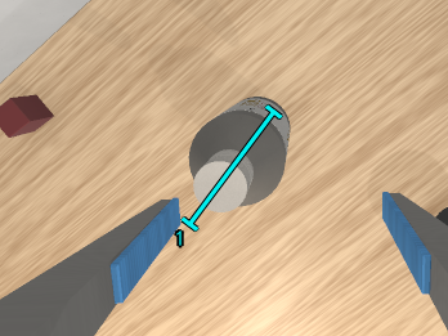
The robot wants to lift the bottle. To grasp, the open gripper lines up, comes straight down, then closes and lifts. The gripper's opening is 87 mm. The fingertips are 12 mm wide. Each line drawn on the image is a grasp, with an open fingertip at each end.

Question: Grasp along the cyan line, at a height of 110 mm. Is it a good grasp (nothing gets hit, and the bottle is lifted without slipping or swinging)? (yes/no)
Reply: yes
